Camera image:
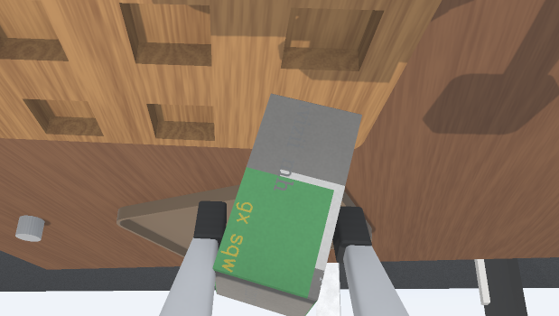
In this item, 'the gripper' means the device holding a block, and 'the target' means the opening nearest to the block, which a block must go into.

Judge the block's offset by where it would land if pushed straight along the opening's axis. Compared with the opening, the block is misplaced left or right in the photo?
Left

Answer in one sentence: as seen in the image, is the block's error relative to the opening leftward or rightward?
Its error is leftward.

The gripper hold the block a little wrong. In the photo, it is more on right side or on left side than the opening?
Left side

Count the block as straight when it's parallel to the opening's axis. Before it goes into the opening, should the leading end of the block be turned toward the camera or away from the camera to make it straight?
toward

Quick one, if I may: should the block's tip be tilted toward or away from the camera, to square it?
Toward

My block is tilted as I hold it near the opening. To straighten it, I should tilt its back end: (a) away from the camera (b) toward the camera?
a

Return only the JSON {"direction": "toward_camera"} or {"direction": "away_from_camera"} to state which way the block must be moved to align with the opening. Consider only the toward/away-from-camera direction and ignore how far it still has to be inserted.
{"direction": "away_from_camera"}

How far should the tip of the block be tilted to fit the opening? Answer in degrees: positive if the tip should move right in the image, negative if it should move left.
-14°

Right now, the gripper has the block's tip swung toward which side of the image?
Right

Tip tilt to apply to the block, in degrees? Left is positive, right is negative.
+14°
